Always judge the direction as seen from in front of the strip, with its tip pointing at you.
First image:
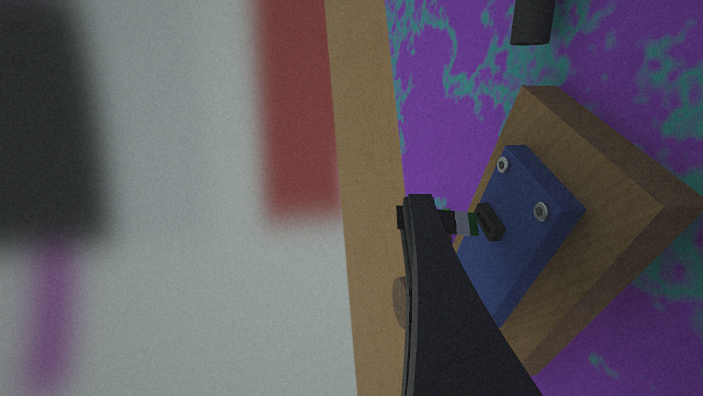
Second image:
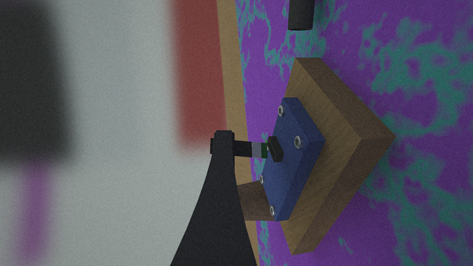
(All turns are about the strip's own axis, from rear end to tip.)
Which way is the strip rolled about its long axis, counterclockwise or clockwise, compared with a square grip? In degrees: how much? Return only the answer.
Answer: counterclockwise, 25°
